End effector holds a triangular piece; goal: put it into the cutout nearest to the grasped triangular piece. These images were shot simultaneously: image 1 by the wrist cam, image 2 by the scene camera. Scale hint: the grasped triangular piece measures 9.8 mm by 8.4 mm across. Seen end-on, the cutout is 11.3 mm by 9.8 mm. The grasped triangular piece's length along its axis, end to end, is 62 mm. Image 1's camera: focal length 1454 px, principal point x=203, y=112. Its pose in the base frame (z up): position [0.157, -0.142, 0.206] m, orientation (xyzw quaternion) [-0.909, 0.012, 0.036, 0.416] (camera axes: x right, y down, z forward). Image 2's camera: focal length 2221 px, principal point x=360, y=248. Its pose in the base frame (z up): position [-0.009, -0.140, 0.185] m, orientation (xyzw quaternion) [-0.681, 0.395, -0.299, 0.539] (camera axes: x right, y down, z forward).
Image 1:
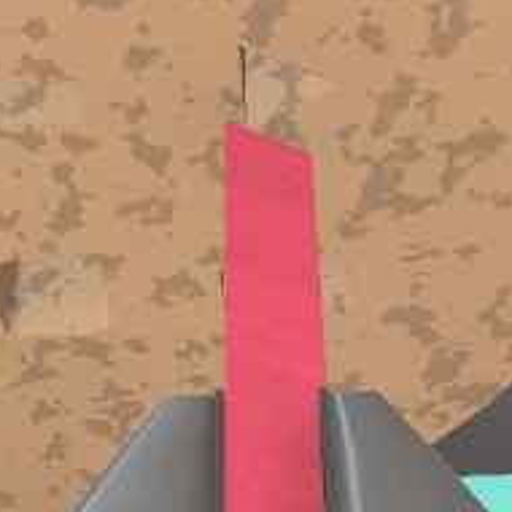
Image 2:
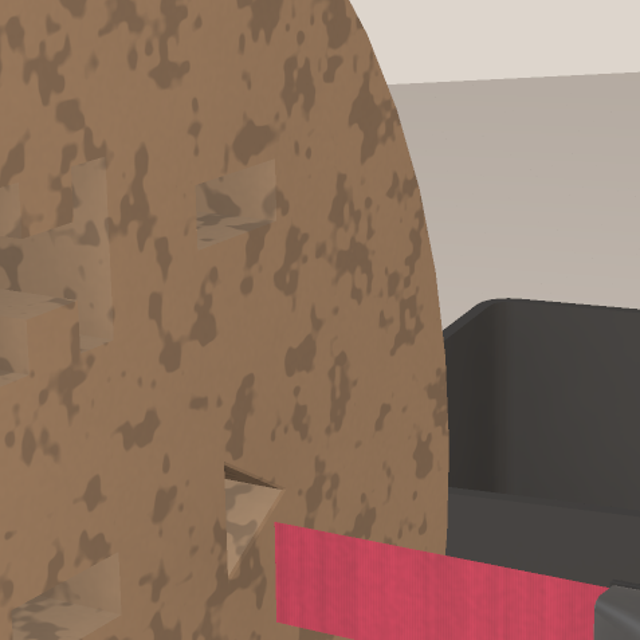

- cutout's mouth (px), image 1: x=275, y=89
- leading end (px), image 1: x=255, y=156
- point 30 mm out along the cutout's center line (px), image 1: x=285, y=313
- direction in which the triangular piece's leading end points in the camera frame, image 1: [0.01, -0.65, 0.76]
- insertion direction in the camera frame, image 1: [0.01, -0.65, 0.76]
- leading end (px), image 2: x=292, y=562
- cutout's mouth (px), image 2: x=246, y=511
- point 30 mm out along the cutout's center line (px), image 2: x=531, y=568
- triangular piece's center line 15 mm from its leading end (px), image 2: x=433, y=592
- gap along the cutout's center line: 6.4 mm
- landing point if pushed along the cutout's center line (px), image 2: x=234, y=550
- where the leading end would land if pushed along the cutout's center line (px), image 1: x=254, y=114
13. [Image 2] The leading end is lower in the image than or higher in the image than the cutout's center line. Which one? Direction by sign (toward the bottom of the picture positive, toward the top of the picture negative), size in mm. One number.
+3.8
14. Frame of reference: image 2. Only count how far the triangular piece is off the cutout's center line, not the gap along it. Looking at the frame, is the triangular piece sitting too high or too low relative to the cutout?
Too low
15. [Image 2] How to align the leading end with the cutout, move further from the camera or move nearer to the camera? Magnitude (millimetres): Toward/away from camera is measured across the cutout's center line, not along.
0.7 mm further
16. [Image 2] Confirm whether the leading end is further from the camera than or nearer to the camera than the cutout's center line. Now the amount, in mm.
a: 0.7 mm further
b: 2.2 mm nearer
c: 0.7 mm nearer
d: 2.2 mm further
c
